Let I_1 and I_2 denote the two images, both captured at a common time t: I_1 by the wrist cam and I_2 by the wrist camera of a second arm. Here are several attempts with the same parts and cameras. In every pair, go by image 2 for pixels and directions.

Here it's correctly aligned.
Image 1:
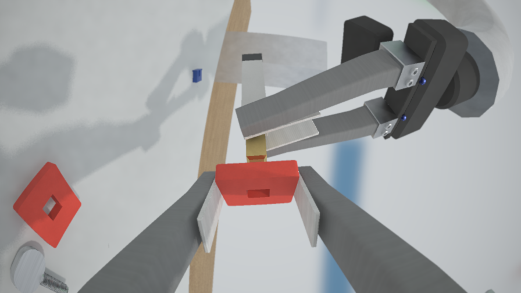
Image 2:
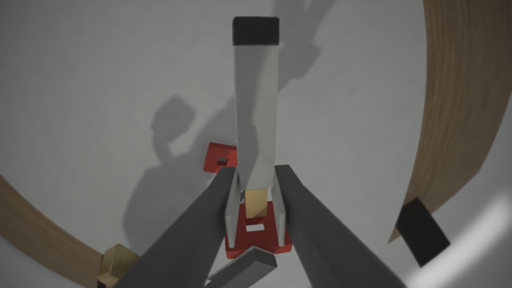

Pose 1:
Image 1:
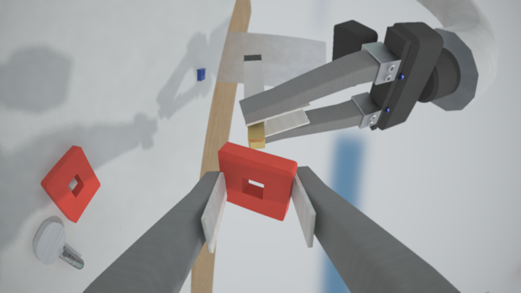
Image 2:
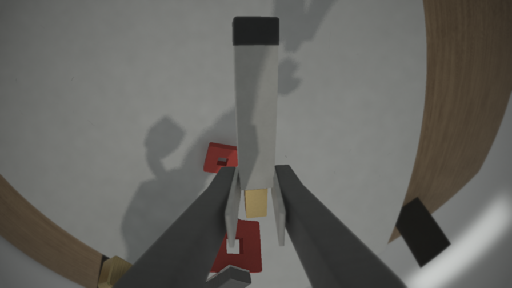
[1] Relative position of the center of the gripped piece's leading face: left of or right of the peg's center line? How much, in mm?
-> 11.8 mm left
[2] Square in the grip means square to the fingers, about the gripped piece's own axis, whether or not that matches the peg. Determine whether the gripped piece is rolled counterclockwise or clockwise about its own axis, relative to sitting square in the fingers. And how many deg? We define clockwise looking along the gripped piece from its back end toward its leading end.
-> 5 degrees clockwise

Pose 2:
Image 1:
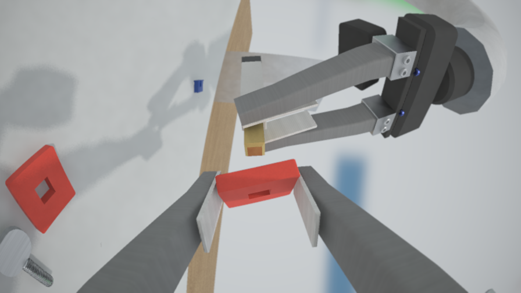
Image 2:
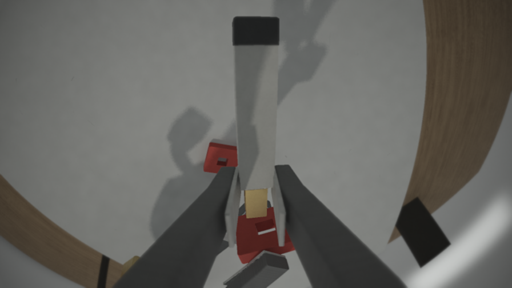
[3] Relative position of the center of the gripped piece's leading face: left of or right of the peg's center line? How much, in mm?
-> 5.0 mm right
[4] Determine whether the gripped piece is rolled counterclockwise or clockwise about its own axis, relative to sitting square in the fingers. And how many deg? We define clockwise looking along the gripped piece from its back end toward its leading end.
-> 1 degree clockwise

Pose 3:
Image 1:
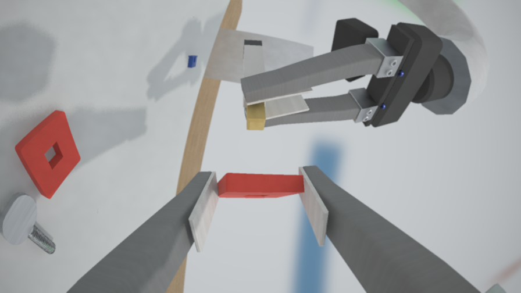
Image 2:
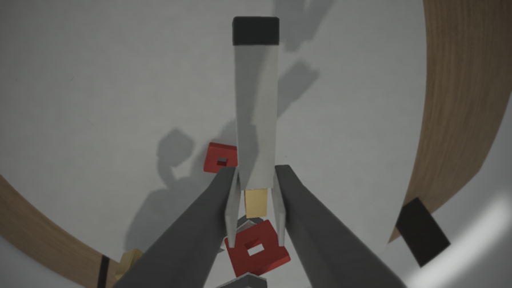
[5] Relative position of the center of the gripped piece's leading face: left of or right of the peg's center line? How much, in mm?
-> 1.1 mm left
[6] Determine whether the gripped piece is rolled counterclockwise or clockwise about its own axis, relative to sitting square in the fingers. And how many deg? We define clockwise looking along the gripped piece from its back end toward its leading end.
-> 19 degrees clockwise

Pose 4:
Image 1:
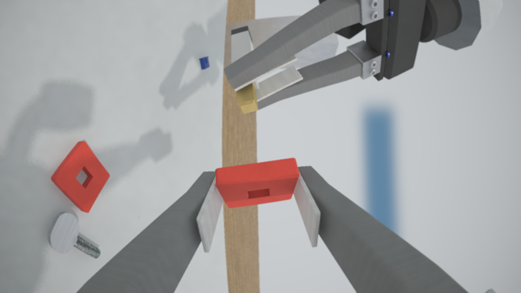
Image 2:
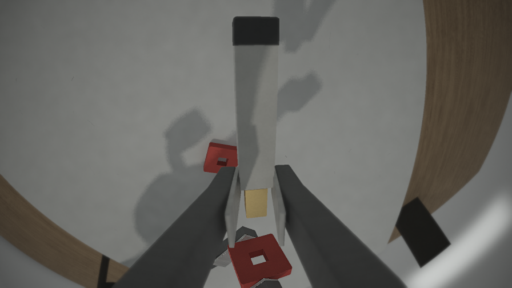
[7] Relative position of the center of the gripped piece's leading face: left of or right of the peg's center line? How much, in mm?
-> 1.7 mm right
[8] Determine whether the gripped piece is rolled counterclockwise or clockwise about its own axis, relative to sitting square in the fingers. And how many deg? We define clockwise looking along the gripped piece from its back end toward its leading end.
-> 0 degrees

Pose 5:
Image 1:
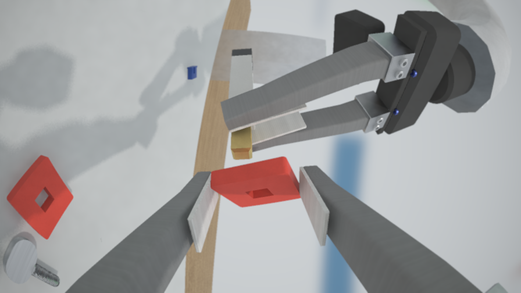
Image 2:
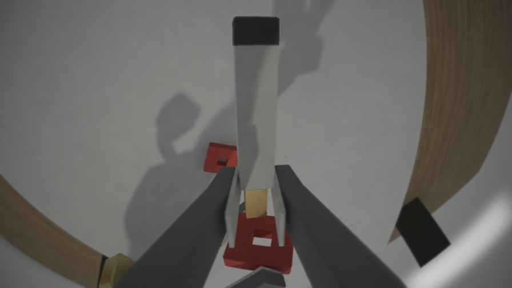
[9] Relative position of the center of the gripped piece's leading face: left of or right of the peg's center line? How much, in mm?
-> 3.3 mm right
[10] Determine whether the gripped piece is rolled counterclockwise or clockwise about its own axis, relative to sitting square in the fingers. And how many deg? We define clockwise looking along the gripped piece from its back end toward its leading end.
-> 18 degrees counterclockwise
